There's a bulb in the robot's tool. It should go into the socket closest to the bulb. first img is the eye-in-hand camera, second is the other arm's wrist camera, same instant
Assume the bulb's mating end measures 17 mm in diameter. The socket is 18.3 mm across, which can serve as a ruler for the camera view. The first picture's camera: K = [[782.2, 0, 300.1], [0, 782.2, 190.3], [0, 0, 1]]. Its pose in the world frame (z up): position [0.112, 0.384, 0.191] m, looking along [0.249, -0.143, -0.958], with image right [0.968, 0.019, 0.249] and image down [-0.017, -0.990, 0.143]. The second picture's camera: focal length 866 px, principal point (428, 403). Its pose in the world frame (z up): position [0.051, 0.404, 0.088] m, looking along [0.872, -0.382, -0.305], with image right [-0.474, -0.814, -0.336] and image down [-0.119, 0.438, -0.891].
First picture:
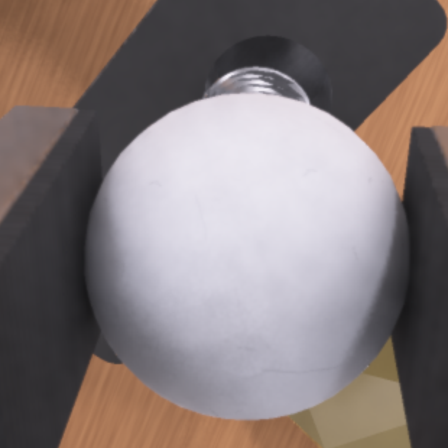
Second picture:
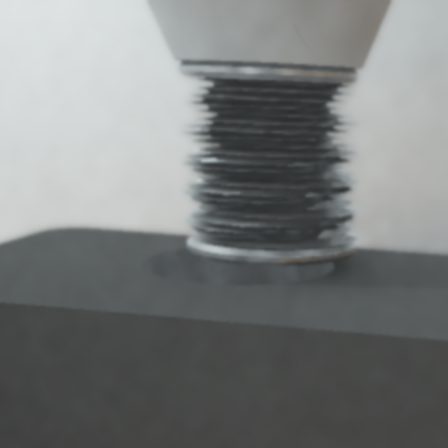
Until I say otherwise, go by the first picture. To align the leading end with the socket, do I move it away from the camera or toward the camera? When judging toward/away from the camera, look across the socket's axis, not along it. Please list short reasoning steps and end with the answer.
The first picture: leading end at (256, 120), socket at (268, 98)
The second picture: leading end at (273, 250), socket at (240, 263)
Let g be the gap along the axis, d the offset away from the first picture's camera, and s the offset to the right in the first picture
s ≈ -1.4 mm
In the first picture it looks 3.2 mm out along the axis: 0.34 g + 0.94 d + 0.02 s = 3.2
In the second picture it looks 1.2 mm out along the axis: 0.98 g + 0.06 d + 0.2 s = 1.2
Solving: g = 1.3 mm, d = 3.0 mm
So: Toward
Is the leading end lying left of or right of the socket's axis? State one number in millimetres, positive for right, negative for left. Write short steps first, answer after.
Leading end at (256, 120), socket at (268, 98)
Gap along the axis ≈ 1.4 mm
Pushed straight in, it lands at (257, 116)
Its miss has a component of 9.5 px left
Scale that way ≈ 6.96 px/mm
Offset = 9.5 / 6.96 = 1.4 mm
So: -1.4
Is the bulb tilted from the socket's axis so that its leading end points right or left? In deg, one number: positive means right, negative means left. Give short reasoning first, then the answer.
Leading end at (256, 120)
50 mm back along its center line: (245, 334)
If it were straight, that would be at (231, 333)
The difference has a component of 13.5 px right
At about 11.64 px/mm, that's 13.5 / 11.64 = 1.2 mm
Its back end leans asin(1.2 / 50) = 1° that way, so its leading end points left
So: -1
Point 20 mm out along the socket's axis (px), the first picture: (263, 155)
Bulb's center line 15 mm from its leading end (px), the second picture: (270, 88)
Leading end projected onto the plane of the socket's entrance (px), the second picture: (274, 264)
